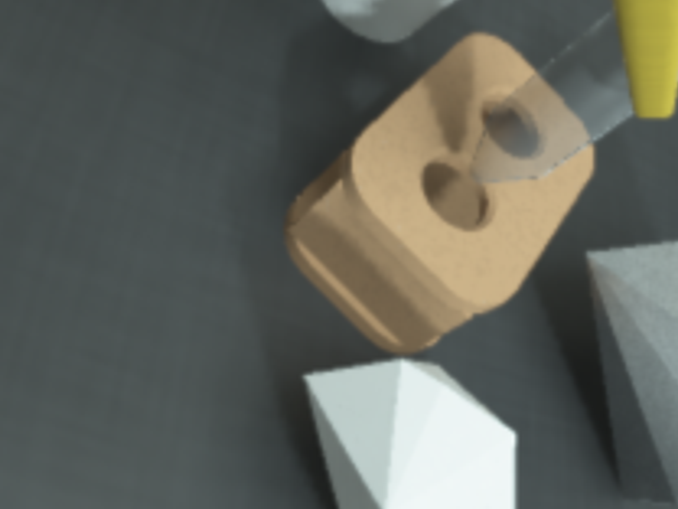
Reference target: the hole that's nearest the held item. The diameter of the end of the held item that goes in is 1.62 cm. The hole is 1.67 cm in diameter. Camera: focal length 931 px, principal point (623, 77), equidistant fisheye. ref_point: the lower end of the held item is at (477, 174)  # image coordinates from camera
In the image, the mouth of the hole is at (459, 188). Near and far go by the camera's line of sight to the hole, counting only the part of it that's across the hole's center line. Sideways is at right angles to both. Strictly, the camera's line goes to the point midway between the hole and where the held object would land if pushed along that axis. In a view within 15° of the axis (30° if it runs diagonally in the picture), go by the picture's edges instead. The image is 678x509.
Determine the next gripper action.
It's lined up and straight, so push it straight in.
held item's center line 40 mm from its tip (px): (608, 73)
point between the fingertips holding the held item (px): (652, 47)
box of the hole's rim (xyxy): [425, 152, 491, 225]
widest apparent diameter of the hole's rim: 81 px
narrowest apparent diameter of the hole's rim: 57 px
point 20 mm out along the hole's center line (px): (517, 143)
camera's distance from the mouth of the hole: 19.3 cm
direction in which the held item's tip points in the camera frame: [-0.67, 0.50, 0.54]
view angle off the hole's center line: 45°
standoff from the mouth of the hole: 7 mm
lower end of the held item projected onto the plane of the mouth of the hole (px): (458, 189)
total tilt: 0°
